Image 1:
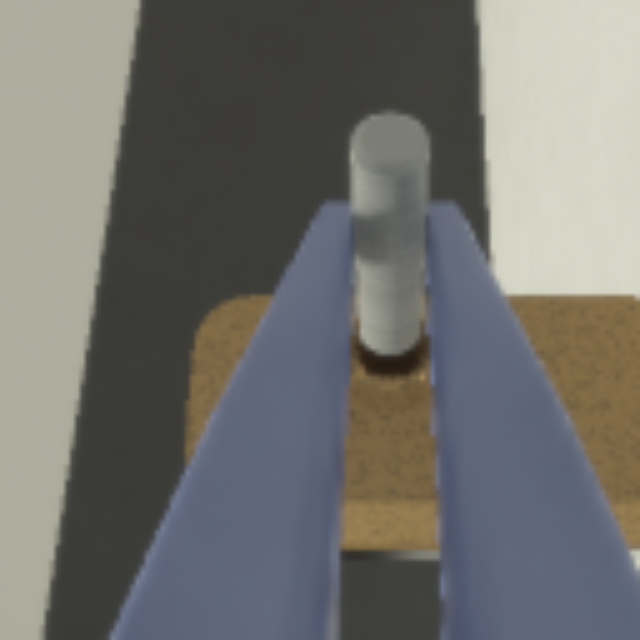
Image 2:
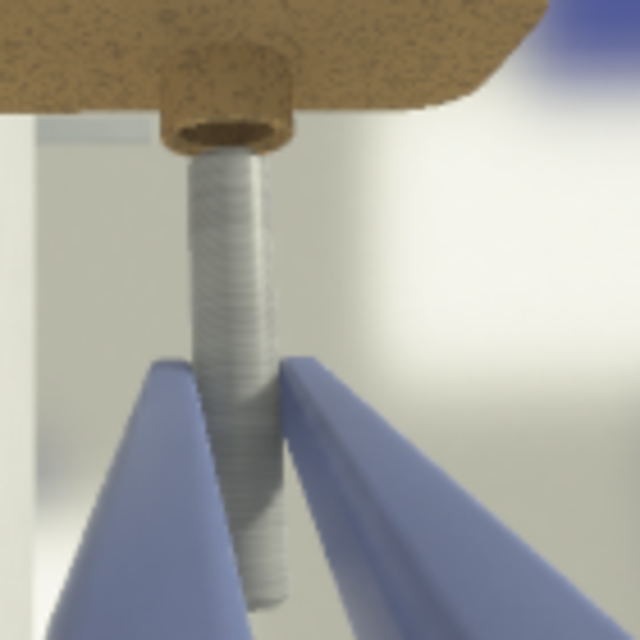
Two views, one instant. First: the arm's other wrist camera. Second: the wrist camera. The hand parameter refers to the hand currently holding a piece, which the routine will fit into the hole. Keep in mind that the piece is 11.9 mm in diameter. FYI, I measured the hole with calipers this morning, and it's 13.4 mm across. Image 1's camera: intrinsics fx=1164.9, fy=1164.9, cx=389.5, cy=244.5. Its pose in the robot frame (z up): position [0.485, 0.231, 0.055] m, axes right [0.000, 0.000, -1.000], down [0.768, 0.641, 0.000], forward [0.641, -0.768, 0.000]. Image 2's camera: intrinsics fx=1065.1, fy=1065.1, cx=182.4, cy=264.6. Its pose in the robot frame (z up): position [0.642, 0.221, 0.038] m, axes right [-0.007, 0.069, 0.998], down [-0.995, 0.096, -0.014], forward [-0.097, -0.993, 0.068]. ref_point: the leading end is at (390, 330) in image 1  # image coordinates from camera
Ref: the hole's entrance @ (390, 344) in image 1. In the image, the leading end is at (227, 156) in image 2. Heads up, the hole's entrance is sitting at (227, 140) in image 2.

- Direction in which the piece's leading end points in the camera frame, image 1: [0.00, 0.53, 0.85]
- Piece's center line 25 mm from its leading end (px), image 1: (390, 264)
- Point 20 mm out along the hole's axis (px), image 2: (233, 278)
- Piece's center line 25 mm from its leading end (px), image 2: (233, 329)
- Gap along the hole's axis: 2 mm
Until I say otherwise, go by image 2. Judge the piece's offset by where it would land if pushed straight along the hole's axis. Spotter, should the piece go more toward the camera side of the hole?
Yes
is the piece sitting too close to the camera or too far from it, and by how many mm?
too far from the camera, 2 mm
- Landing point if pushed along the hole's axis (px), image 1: (390, 335)
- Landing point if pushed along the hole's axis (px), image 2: (226, 145)
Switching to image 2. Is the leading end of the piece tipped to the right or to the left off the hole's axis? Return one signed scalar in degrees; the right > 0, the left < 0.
0
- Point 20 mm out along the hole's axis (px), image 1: (390, 293)
